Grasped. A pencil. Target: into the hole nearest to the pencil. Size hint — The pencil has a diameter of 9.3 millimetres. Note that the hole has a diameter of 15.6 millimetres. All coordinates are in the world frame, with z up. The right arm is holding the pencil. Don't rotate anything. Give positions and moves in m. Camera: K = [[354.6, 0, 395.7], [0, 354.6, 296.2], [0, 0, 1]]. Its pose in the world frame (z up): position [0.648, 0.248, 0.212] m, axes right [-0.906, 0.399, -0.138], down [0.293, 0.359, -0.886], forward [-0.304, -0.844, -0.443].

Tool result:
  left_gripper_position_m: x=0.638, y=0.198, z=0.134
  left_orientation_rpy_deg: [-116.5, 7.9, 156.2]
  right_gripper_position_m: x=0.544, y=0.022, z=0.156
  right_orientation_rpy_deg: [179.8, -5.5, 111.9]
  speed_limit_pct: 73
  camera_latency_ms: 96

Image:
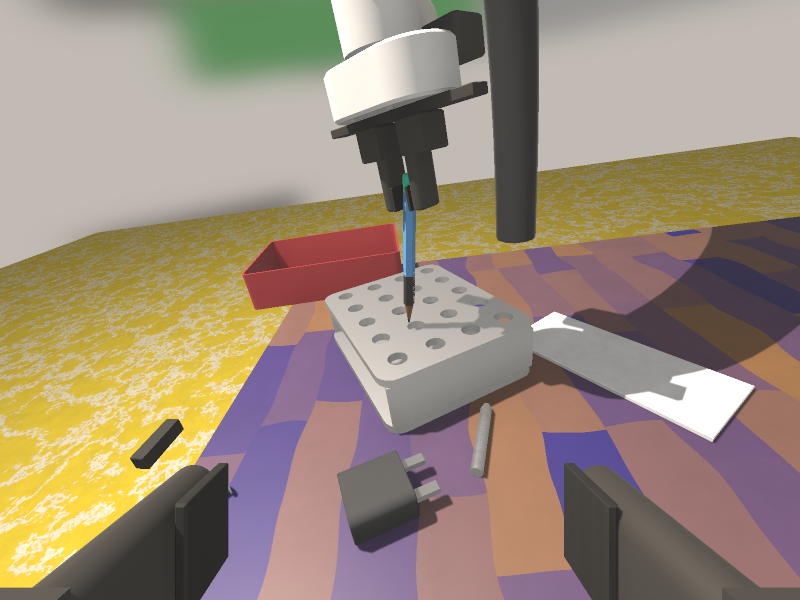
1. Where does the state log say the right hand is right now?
x=0.544, y=0.022, z=0.156
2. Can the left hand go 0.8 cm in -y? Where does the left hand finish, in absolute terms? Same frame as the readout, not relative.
x=0.638, y=0.190, z=0.134
